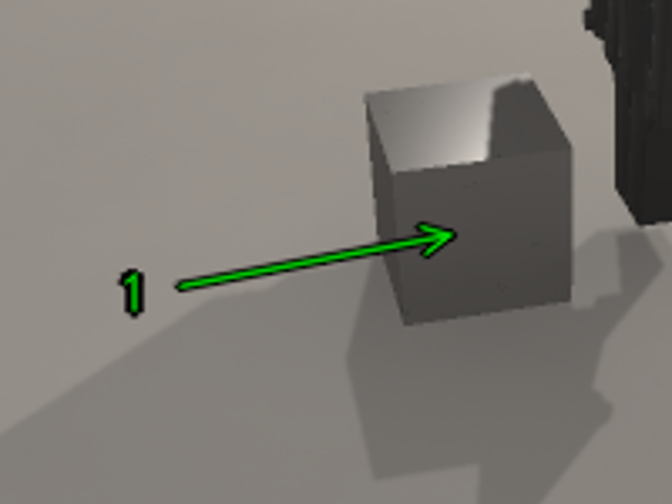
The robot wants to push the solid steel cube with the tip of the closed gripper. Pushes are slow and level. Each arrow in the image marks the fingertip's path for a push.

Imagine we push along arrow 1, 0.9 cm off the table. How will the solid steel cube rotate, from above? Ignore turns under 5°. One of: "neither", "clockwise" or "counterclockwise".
neither
